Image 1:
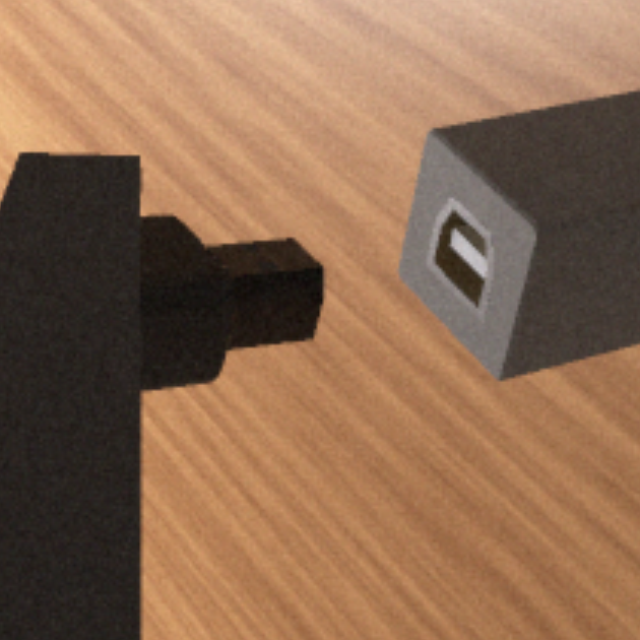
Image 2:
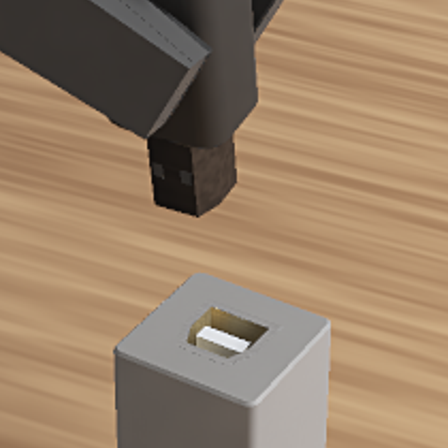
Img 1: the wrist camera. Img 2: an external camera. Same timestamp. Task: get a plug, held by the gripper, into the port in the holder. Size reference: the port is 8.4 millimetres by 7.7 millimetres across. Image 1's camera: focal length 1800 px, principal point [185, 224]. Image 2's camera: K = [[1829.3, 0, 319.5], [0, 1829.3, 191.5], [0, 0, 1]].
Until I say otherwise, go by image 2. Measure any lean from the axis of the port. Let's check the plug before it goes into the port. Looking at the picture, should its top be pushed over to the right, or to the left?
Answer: Right

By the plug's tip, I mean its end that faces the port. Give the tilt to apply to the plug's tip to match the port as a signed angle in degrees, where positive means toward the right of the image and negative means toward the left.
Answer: -4.2°

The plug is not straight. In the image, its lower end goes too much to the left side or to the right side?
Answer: right

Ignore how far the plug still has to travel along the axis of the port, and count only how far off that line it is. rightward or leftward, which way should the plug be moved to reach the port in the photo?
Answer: rightward

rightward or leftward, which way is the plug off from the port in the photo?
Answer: leftward

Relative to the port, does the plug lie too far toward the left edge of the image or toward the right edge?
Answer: It lies too far toward the left edge.

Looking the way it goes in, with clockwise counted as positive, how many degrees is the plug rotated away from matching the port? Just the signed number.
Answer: -4.2

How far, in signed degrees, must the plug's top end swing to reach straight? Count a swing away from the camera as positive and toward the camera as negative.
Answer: +6.1°

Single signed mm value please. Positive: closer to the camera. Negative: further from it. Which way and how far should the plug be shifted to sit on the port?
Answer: -1.2

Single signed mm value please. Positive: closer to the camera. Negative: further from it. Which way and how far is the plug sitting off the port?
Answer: 1.2

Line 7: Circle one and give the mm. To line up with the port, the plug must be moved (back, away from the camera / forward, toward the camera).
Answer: Back, away from the camera, 1.2 mm
